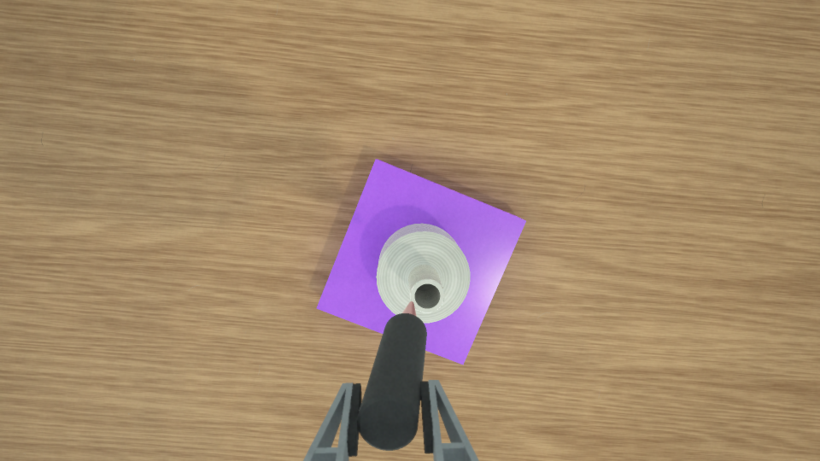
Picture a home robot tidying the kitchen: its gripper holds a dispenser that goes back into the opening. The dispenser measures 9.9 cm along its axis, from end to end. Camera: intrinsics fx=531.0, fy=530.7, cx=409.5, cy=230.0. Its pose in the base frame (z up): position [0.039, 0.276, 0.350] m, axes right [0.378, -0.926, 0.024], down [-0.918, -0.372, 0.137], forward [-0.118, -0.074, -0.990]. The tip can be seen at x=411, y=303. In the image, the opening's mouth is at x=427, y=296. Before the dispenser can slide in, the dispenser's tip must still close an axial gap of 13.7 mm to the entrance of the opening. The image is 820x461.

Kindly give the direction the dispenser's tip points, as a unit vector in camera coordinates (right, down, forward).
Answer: [0.07, -0.20, 0.98]
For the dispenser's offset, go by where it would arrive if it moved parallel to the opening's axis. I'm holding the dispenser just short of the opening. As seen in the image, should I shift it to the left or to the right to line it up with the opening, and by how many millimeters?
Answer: To the right, 7.9 mm
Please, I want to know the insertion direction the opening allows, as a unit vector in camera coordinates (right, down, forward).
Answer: [-0.02, -0.14, 0.99]
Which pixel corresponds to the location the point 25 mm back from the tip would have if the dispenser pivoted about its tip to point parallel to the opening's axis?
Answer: x=413, y=320
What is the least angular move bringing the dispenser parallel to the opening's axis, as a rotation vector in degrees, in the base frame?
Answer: [4, 5, 0]
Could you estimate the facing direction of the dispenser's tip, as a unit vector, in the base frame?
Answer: [0.09, -0.06, -0.99]
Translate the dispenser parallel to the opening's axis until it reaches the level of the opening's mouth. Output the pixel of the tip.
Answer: x=410, y=295
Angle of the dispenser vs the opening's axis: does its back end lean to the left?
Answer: yes
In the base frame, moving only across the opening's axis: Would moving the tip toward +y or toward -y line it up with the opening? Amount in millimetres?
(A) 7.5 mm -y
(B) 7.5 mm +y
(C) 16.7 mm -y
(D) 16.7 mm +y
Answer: A
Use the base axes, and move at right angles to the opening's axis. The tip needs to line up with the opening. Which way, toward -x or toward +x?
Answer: +x
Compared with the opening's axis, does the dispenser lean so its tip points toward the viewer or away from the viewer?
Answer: toward
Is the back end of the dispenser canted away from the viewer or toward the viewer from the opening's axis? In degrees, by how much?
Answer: 2.8° away
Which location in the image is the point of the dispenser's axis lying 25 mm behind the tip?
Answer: x=407, y=324
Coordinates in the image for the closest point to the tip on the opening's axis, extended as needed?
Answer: x=429, y=304
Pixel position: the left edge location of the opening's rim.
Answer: x=414, y=298
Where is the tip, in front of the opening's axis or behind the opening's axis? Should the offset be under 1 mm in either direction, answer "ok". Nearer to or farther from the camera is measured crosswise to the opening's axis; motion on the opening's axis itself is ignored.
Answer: in front
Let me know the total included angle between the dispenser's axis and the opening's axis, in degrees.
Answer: 6.5
